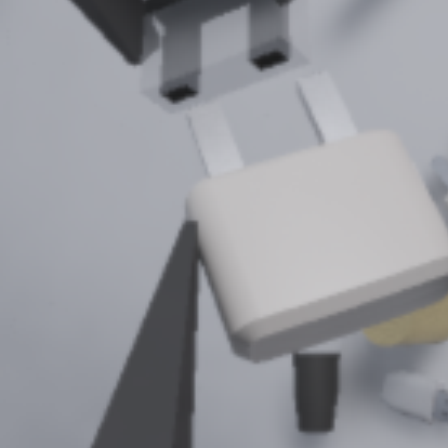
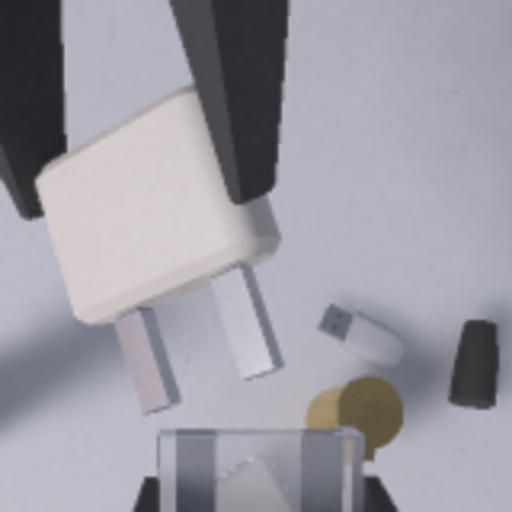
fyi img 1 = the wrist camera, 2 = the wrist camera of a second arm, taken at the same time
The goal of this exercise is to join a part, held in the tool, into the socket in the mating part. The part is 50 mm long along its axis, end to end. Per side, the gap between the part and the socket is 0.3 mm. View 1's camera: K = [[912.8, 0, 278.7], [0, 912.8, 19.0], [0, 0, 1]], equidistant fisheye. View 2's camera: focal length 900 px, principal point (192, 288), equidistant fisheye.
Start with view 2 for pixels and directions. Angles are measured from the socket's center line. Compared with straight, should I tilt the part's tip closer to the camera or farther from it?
Farther from the camera.

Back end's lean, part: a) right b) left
b

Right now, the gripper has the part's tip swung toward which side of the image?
Right

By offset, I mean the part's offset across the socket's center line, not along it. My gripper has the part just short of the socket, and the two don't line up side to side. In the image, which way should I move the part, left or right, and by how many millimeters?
Right, 8 mm
